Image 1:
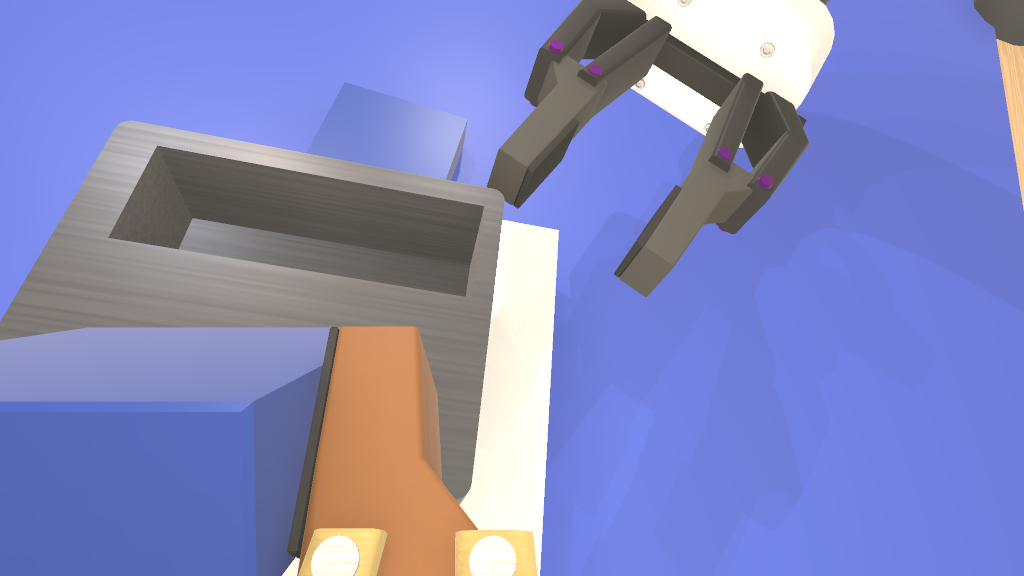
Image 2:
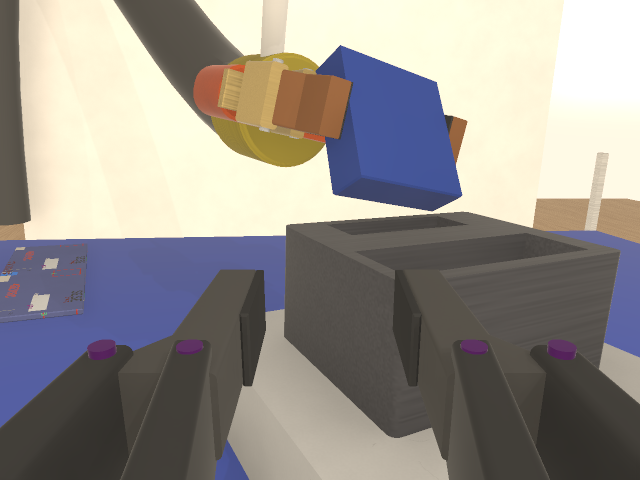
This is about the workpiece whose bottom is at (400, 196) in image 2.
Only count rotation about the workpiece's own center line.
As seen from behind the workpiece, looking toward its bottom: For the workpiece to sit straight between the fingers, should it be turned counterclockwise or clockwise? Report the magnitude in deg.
0°

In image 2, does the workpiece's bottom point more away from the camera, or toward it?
Toward
